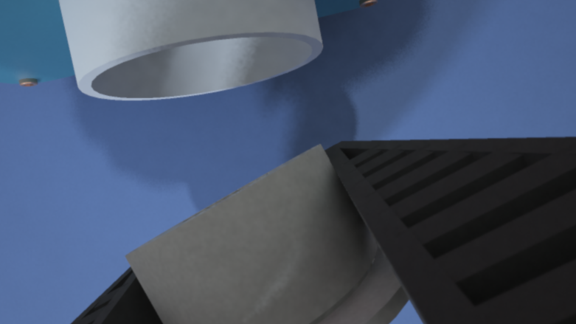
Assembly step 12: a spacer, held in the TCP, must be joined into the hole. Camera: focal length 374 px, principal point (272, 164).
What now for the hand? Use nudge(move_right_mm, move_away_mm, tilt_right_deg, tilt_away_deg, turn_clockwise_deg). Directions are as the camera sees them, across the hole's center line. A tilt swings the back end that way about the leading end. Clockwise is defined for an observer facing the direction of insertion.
nudge(1.0, 3.3, -18, 5, 0)
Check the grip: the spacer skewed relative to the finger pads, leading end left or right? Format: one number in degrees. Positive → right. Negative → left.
0
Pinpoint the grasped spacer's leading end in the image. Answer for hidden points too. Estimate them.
(226, 197)
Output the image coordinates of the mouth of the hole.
(207, 73)
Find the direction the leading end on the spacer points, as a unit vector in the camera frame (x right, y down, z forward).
[-0.49, -0.87, 0.00]
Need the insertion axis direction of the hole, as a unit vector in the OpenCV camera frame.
[-0.19, -0.98, -0.05]
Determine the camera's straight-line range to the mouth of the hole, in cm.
7.0 cm
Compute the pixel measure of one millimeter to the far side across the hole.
1.2
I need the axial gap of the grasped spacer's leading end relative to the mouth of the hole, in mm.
22 mm
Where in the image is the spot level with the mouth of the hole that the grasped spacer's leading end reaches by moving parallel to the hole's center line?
(200, 70)
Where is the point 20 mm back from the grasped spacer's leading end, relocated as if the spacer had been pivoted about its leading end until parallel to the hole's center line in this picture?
(249, 307)
